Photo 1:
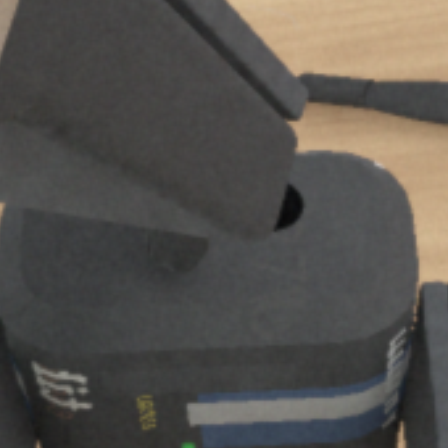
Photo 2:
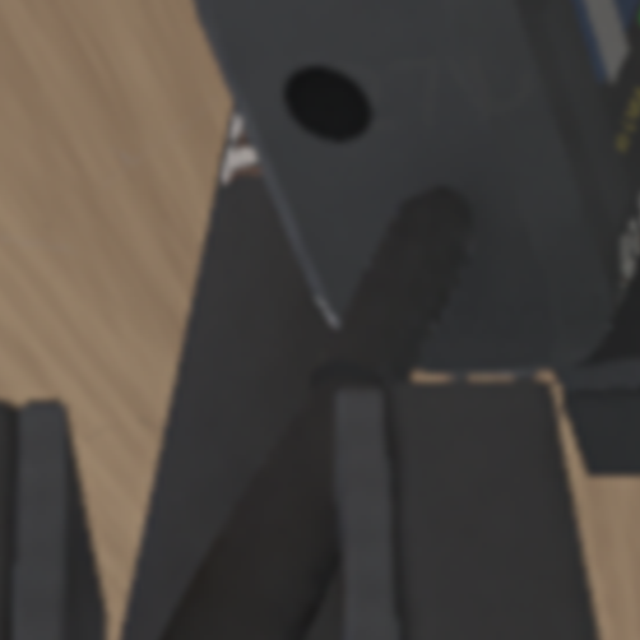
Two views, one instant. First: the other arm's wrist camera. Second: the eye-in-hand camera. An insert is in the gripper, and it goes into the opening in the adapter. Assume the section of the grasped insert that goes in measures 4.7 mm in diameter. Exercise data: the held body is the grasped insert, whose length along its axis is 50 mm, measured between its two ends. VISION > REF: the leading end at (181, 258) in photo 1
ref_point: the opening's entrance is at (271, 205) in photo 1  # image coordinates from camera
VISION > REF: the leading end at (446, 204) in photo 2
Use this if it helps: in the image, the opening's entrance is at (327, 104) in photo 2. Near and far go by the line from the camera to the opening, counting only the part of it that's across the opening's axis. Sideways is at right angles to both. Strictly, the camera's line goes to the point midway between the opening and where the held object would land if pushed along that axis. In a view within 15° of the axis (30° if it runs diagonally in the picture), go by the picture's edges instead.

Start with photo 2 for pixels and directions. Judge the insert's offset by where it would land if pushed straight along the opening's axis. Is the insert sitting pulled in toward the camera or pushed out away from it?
Pushed out away from the camera, 2 mm.
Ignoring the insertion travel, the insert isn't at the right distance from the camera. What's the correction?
Bring it closer to the camera.
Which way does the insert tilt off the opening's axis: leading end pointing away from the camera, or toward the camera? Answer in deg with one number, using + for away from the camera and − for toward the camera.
-3
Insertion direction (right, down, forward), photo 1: [-0.01, 0.58, 0.82]
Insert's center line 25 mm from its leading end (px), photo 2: (278, 545)
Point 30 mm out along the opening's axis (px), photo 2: (103, 494)
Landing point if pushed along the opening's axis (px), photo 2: (448, 202)
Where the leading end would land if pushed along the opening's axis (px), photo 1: (182, 260)
